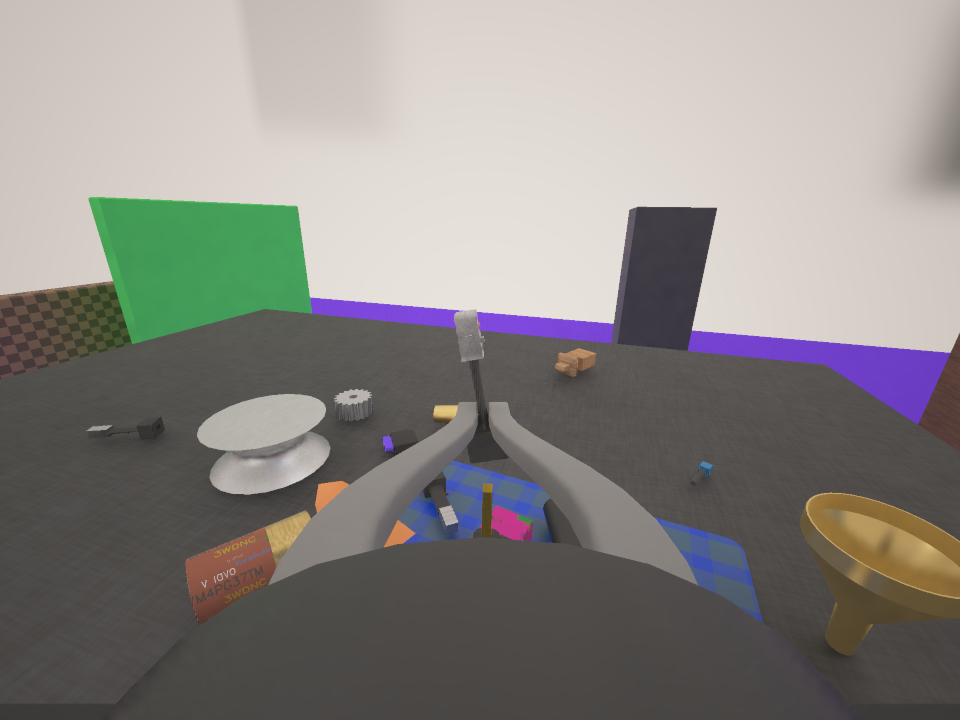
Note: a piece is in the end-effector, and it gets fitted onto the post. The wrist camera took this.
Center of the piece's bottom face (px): (489, 450)
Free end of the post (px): (487, 487)
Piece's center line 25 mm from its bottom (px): (479, 392)
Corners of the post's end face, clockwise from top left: (483, 483), (492, 483), (492, 492), (482, 492)
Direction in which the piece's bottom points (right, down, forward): [0.16, 0.95, 0.25]
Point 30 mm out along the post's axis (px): (489, 422)
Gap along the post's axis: 16 mm
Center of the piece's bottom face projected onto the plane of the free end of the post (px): (488, 482)
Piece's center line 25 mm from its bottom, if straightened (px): (491, 393)
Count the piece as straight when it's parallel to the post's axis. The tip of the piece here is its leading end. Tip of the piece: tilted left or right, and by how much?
Right by 10.4°
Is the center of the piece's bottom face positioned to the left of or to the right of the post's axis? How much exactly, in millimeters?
0 mm
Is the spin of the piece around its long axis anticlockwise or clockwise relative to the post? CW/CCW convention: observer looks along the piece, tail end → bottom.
Anticlockwise
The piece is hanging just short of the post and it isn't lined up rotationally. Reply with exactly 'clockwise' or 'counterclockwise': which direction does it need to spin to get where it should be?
clockwise
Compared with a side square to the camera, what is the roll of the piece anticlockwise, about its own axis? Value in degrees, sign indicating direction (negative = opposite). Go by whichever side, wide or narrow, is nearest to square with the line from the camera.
-4.9
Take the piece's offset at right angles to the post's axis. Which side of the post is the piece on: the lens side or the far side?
the far side
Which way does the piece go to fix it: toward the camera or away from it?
Toward the camera, 3 mm.
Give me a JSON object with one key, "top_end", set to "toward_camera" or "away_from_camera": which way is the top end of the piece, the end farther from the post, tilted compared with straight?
{"top_end": "away_from_camera"}
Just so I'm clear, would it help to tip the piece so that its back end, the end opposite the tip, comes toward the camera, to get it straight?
Yes
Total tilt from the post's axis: 11.3 deg
